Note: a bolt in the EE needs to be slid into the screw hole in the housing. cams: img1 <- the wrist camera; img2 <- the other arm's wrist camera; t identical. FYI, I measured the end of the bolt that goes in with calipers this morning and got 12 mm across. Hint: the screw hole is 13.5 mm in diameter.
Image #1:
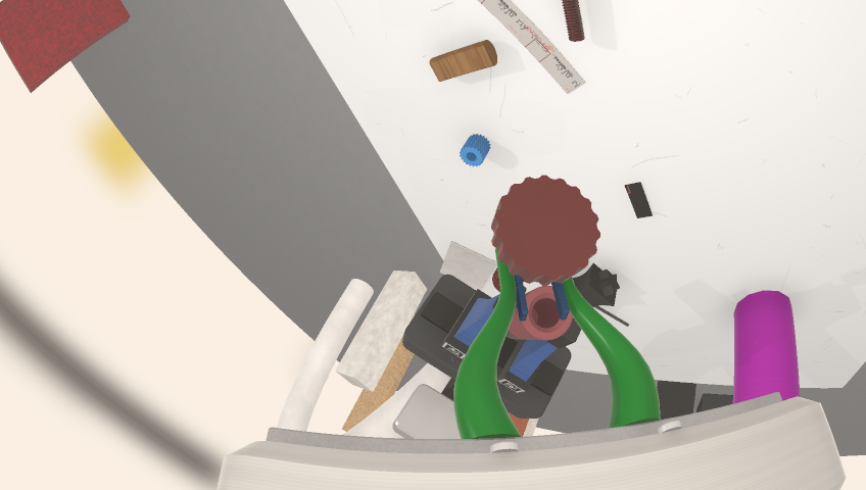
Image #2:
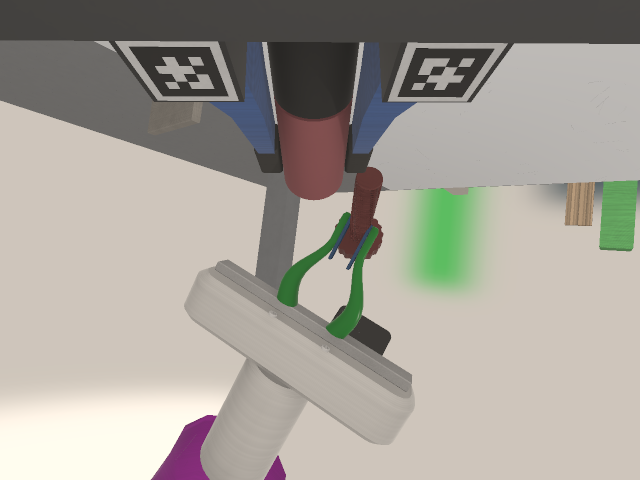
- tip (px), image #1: (505, 280)
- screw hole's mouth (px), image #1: (547, 312)
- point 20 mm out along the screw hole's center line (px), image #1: (562, 309)
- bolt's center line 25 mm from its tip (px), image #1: (517, 265)
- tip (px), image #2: (369, 177)
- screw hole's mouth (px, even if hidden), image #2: (313, 175)
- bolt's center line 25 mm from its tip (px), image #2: (364, 205)
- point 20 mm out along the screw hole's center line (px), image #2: (313, 201)
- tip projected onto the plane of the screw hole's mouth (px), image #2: (370, 173)
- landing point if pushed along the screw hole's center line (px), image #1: (504, 281)
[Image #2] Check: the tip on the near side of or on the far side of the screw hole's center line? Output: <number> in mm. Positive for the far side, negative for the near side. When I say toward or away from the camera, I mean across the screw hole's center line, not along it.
4.6
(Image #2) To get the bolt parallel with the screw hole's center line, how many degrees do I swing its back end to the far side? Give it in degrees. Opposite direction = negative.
-3
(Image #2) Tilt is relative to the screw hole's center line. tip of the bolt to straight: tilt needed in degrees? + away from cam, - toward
+3°
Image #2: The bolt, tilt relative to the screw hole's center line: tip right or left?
left
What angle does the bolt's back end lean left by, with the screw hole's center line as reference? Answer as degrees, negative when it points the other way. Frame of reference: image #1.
0
